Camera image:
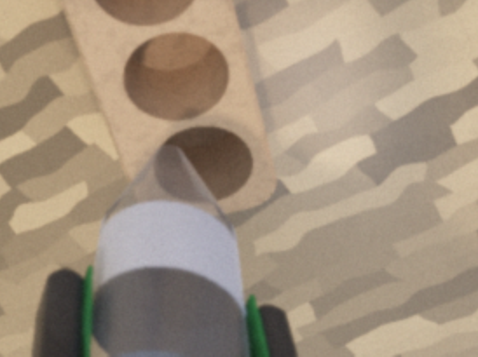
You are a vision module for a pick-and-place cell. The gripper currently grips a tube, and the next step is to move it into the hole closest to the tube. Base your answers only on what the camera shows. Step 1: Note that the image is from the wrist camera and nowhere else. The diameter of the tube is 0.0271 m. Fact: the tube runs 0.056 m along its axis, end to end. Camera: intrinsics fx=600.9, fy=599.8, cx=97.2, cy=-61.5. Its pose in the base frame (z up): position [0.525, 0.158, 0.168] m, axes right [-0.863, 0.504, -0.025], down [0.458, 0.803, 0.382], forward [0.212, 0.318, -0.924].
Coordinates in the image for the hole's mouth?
x=175, y=77

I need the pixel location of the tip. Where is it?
x=168, y=156

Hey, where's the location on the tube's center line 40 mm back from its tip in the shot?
x=165, y=314

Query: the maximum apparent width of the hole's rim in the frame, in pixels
107 px

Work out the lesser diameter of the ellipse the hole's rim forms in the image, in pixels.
88 px

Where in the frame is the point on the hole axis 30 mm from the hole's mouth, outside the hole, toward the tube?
x=188, y=153

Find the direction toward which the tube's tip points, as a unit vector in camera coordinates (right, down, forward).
[0.12, -0.36, 0.93]

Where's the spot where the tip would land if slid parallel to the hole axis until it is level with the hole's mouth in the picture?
x=159, y=80

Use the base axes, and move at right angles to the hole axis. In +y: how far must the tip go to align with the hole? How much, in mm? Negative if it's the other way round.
+1

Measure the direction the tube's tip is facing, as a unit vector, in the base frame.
[-0.07, 0.07, -0.99]

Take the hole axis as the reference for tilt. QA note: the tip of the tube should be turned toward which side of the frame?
Left

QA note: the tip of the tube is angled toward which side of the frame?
Right

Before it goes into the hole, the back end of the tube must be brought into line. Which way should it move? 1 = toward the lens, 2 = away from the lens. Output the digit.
2

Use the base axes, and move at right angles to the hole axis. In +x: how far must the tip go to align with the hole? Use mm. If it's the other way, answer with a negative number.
-4

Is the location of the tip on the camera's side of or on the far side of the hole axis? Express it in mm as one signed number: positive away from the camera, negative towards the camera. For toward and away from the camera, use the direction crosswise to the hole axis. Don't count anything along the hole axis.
0

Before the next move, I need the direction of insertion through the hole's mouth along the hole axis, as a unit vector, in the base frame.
[0.00, 0.00, -1.00]
